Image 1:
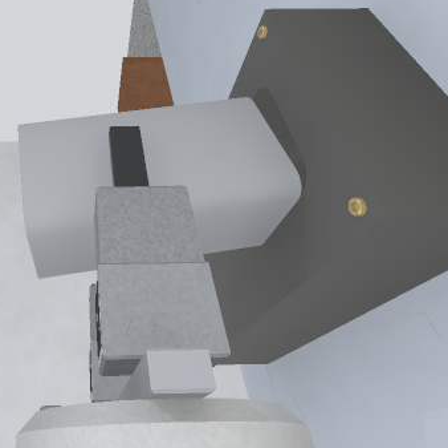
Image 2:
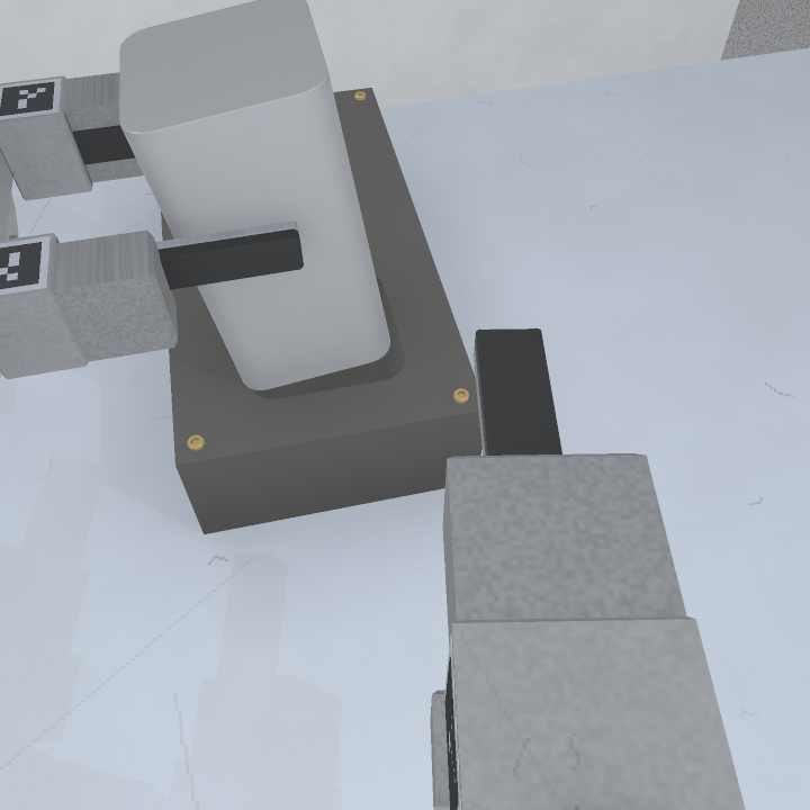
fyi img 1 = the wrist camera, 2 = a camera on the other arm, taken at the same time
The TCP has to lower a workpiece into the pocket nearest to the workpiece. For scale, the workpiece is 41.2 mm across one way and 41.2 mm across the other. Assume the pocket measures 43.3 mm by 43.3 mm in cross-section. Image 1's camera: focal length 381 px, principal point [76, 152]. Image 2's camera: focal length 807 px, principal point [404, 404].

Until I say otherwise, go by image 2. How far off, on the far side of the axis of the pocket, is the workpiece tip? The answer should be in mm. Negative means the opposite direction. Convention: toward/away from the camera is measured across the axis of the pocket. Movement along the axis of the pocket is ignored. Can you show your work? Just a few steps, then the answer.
Image 2: tip at [308, 321], pocket at [319, 331]
Image 1: tip at [251, 172], pocket at [259, 164]
Let g be the gap along the axis, d the offset away from image 2's camera, and s the offset to the right in image 2
s ≈ -2.5 mm
In image 2 it looks 2.9 mm out along the axis: 0.68 g + 0.73 d + 0.01 s = 2.9
In image 1 it looks 2.6 mm out along the axis: 0.9 g + 0.36 d + 0.24 s = 2.6
Solving: g = 3.1 mm, d = 1.1 mm
=> 1.1

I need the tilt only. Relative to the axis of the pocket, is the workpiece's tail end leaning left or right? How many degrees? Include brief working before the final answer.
Tip at [308, 321]
50 mm back along its center line: [258, 175]
If it were straight, that would be at [288, 172]
The difference has a component of 29.8 px left
At about 4.36 px/mm, that's 29.8 / 4.36 = 6.8 mm
Its tail end leans asin(6.8 / 50) = 8° that way, so its tip points right
=> 8 degrees left

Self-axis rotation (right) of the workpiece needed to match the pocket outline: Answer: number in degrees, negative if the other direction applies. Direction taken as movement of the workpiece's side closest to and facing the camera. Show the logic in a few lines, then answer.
Across its tip, its midline runs from [237, 340] to [380, 303]
Matched to the pocket, that would run from [237, 340] to [380, 303]
So it's rolled about 0°
=> 0

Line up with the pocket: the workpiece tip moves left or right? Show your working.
Tip at [308, 321], pocket at [319, 331]
Gap along the axis ≈ 3.2 mm
Pushed straight in, it lands at [309, 329]
Its miss has a component of 8.9 px left
Scale that way ≈ 3.55 px/mm
Offset = 8.9 / 3.55 = 2.5 mm
=> right

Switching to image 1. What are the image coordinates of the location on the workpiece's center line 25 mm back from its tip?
[183, 181]

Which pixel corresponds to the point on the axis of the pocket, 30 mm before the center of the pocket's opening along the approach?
[175, 165]

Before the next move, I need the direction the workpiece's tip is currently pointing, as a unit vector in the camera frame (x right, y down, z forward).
[0.99, -0.13, 0.07]

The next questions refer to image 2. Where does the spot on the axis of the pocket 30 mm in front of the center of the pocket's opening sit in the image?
[308, 250]

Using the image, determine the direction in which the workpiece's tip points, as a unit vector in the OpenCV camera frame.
[0.14, 0.60, 0.79]

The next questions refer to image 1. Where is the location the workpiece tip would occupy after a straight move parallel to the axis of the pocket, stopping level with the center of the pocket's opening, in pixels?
[260, 172]

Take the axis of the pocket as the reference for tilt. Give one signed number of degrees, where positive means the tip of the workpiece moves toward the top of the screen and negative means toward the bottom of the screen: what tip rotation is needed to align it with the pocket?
-7
